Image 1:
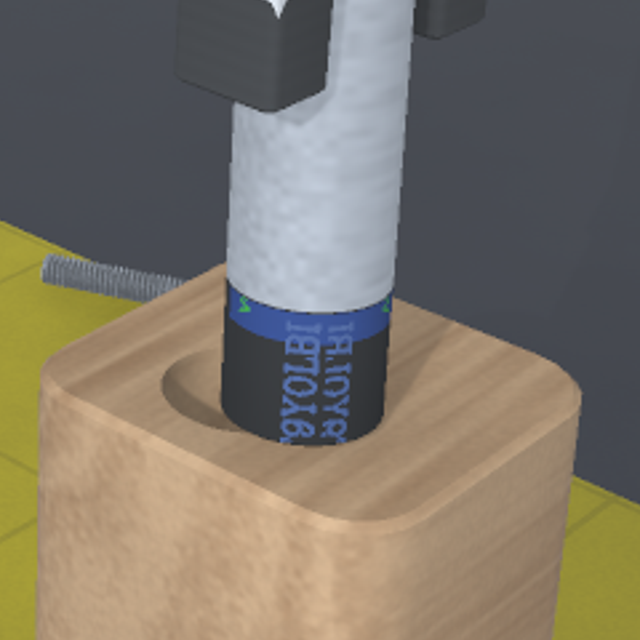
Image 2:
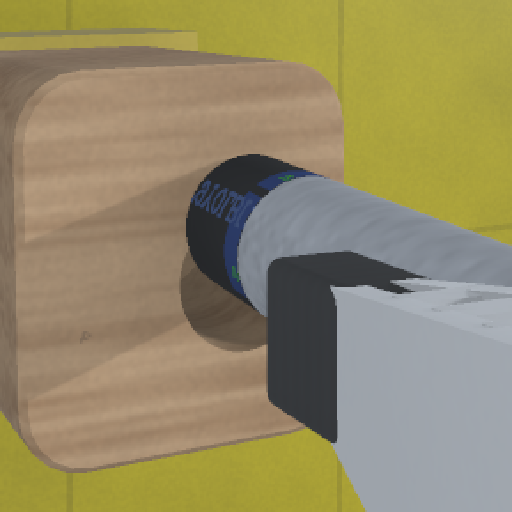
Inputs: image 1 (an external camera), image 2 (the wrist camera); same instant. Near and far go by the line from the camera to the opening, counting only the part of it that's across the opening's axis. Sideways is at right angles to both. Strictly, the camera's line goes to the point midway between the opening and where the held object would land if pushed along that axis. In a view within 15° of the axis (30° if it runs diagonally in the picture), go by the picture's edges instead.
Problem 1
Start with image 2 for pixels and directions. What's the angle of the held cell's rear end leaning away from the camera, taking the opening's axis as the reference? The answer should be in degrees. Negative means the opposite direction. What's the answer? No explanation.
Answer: -1

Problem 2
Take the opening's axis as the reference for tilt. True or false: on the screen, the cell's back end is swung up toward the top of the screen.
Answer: False

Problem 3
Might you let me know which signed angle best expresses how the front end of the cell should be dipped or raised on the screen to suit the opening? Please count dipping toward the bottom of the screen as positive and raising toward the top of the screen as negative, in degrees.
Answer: +3°

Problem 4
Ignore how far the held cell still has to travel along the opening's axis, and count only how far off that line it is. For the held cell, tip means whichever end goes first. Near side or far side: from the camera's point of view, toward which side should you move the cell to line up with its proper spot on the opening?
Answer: Far side

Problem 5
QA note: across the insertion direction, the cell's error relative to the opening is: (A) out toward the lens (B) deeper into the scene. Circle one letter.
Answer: A
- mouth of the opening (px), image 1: [245, 388]
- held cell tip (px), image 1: [301, 409]
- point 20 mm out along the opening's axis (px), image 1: [256, 188]
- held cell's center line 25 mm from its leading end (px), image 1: [317, 146]
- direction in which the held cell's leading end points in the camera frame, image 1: [0.00, 0.94, 0.34]
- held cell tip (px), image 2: [247, 221]
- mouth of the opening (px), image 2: [245, 278]
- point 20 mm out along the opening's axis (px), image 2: [350, 332]
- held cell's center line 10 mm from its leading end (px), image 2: [292, 244]
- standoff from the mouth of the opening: 0.5 mm
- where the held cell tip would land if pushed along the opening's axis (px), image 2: [245, 220]
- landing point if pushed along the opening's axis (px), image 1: [301, 414]

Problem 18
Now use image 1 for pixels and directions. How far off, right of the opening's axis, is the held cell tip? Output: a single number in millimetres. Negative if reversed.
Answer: 5.0

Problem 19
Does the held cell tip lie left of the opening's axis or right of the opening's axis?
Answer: right
